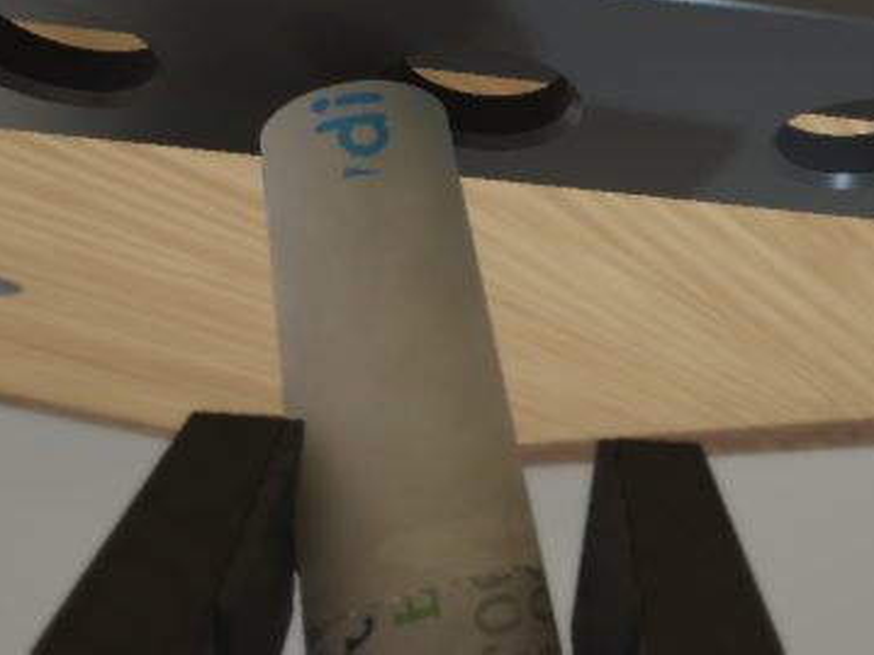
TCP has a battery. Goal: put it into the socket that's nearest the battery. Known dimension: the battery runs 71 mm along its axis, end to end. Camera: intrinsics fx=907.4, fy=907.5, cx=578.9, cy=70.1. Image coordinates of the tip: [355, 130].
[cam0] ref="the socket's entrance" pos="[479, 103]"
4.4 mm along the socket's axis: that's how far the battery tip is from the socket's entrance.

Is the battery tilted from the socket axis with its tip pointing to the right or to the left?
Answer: left

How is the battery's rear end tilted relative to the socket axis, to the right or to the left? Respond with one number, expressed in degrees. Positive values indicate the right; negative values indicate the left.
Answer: 16

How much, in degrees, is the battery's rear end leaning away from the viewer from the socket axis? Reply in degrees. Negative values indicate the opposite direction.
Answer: -5

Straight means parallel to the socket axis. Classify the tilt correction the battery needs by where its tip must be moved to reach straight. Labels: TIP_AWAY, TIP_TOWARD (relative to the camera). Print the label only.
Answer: TIP_TOWARD

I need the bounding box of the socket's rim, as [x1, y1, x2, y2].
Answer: [388, 54, 570, 145]

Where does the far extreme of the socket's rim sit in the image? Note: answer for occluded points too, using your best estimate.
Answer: [469, 143]

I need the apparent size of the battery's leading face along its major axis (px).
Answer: 188

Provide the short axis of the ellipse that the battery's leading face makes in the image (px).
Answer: 95

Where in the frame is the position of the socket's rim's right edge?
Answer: [568, 116]

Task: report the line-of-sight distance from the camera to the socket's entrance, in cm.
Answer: 10.8 cm

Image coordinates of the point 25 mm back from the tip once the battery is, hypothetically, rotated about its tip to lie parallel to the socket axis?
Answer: [314, 349]

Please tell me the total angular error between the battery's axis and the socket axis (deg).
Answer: 17
